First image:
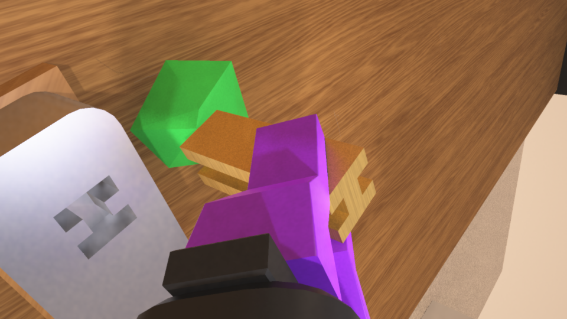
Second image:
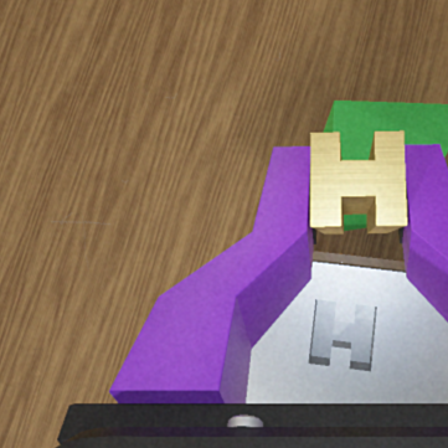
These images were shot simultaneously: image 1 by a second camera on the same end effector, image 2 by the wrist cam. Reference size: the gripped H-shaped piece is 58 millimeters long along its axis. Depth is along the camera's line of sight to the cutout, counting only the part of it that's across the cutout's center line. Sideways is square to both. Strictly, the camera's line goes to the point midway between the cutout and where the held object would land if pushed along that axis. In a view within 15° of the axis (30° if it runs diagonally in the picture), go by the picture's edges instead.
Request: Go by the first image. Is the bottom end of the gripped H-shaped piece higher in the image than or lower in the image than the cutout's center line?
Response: higher
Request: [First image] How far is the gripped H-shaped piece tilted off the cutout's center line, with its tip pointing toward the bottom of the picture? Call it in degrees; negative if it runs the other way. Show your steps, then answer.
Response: Tip at (210, 147)
50 mm back along its center line: (327, 187)
If it were straight, that would be at (327, 187)
The difference has a component of 0.0 px toward the bottom of the picture
At about 3.54 px/mm, that's 0.0 / 3.54 = 0.0 mm
Its tail end leans asin(0.0 / 50) = 0° that way
=> 0
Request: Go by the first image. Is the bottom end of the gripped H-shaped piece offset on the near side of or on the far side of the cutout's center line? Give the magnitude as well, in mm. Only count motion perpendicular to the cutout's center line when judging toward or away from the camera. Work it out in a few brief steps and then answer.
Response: Tip at (210, 147), cutout at (98, 217)
Gap along the axis ≈ 10.8 mm
Pushed straight in, it lands at (191, 140)
Its miss has a component of 45.9 px to the far side
Scale that way ≈ 2.42 px/mm
Offset = 45.9 / 2.42 = 19.0 mm
=> far side, 19.0 mm
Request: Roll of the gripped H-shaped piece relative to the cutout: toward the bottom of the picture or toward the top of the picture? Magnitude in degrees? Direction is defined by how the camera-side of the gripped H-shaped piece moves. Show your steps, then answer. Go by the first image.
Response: Across its tip, its midline runs from (192, 166) to (227, 129)
Matched to the cutout, that would run from (191, 163) to (228, 132)
So it's rolled about 7° toward the bottom of the picture
=> down, 7°
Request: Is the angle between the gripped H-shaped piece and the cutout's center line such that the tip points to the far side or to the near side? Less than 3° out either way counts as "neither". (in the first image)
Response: neither
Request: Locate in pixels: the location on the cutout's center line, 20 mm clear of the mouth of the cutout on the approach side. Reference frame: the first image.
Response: (132, 240)
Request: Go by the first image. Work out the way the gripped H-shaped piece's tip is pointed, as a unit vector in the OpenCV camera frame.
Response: [-0.76, -0.24, 0.61]
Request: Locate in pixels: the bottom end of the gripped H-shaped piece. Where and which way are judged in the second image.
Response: (354, 202)
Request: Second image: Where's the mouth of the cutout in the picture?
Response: (342, 334)
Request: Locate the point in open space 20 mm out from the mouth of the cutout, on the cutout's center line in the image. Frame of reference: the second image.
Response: (342, 346)
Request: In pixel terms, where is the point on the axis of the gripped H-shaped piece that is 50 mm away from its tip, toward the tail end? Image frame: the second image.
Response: (357, 183)
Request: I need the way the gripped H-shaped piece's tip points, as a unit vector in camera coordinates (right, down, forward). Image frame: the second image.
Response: [0.04, 0.16, 0.99]
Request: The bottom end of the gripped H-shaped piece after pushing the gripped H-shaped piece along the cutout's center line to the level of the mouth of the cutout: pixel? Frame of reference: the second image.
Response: (354, 205)
